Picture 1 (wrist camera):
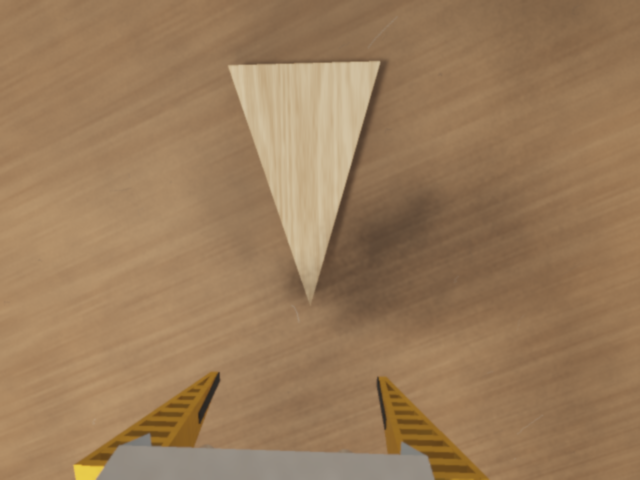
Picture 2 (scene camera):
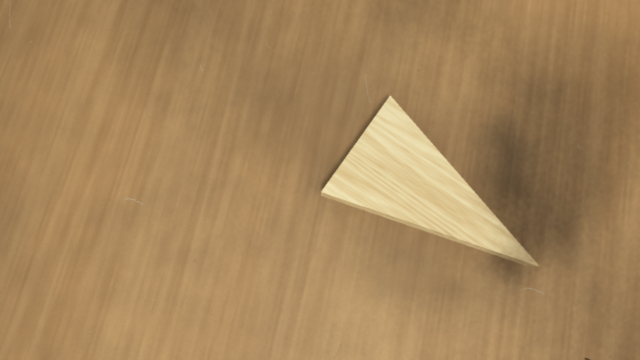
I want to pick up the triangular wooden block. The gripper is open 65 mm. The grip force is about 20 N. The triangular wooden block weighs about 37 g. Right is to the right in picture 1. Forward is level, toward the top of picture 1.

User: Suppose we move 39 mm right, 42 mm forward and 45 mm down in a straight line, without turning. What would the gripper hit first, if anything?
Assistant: Nothing
